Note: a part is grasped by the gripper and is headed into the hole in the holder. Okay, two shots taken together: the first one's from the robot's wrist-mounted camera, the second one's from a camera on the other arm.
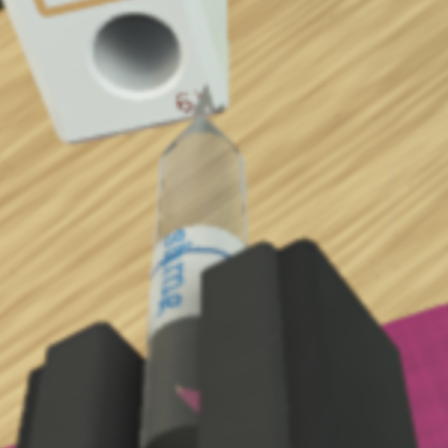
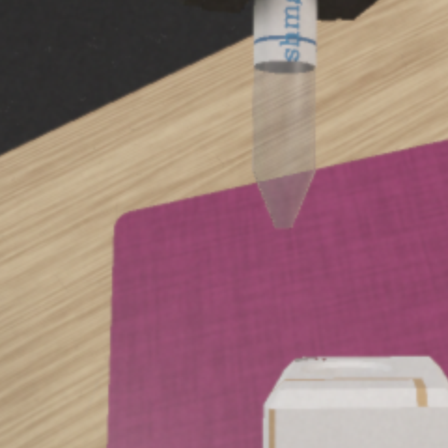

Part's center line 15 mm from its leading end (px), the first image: [201, 196]
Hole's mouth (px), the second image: [346, 368]
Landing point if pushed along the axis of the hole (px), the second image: [282, 369]
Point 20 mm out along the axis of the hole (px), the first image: [127, 133]

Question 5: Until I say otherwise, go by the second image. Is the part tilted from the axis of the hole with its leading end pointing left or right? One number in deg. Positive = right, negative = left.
0.0
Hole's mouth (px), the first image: [136, 56]
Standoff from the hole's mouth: 0.0224 m
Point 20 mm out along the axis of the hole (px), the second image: [346, 242]
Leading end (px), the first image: [202, 125]
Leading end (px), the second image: [283, 228]
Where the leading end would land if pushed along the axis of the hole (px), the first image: [203, 39]

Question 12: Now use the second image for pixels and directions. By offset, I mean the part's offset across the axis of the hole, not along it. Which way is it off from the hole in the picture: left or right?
Left

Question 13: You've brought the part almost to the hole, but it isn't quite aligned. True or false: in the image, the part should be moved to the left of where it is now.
False
